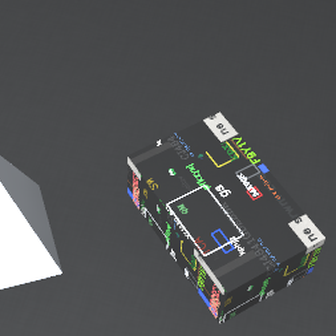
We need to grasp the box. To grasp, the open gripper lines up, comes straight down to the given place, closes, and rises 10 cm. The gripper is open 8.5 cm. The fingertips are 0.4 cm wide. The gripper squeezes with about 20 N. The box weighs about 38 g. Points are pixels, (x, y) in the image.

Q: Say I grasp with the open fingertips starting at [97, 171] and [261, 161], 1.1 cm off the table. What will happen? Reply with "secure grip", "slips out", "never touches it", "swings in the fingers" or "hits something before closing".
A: slips out
